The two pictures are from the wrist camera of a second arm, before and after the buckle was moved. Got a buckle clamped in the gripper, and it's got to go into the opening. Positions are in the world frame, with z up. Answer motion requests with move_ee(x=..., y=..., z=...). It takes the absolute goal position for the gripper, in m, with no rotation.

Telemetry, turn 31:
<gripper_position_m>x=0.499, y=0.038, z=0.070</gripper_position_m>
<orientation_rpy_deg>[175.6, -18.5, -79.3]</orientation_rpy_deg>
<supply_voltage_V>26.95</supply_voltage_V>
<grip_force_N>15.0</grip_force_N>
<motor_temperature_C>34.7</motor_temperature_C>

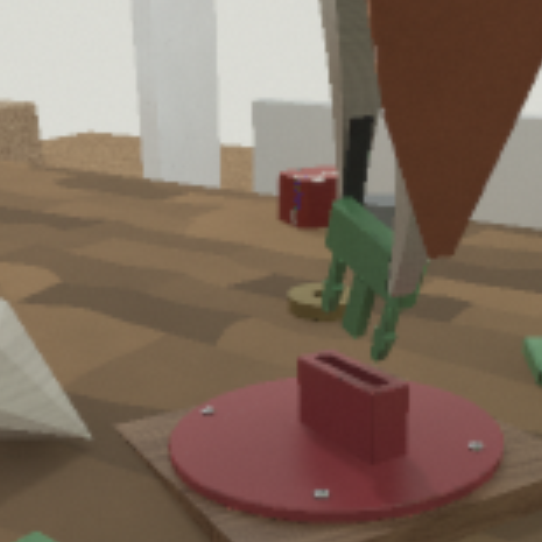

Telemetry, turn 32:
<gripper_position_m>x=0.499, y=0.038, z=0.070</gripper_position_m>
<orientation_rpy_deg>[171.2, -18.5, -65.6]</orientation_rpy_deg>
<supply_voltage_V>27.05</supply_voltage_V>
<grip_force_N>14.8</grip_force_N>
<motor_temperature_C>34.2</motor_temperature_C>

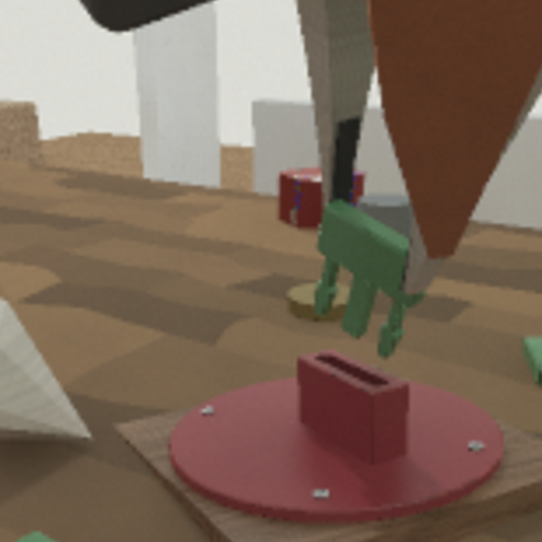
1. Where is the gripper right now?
x=0.499, y=0.038, z=0.070

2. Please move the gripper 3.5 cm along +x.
move_ee(x=0.534, y=0.038, z=0.070)

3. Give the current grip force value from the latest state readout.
14.8 N
